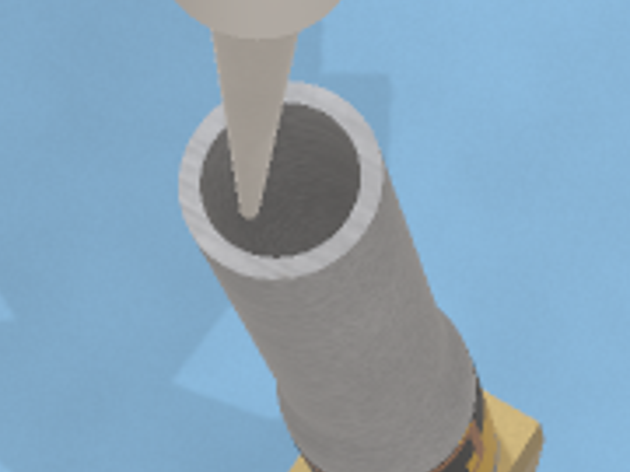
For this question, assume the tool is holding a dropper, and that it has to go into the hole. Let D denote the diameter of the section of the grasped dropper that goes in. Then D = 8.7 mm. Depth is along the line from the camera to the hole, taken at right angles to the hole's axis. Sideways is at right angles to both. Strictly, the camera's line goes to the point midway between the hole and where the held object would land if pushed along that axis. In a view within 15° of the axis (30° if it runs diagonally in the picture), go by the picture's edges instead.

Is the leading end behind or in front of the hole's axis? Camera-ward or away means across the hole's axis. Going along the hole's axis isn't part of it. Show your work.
Leading end at [249, 209], hole at [280, 179]
Gap along the axis ≈ 5.7 mm
Pushed straight in, it lands at [259, 229]
Its miss has a component of 35.9 px toward the viewer
Scale that way ≈ 10.09 px/mm
Offset = 35.9 / 10.09 = 3.6 mm
=> in front
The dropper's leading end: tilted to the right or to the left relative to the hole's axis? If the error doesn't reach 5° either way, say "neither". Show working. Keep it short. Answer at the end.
Leading end at [249, 209]
30 mm back along its center line: [253, 78]
If it were straight, that would be at [187, 86]
The difference has a component of 62.8 px to the right
At about 12.3 px/mm, that's 62.8 / 12.3 = 5.1 mm
Its rear end leans asin(5.1 / 30) = 10° that way, so its leading end points to the left
=> left
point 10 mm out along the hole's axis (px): [262, 141]
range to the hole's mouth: 28.7 cm
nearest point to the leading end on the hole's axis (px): [270, 158]
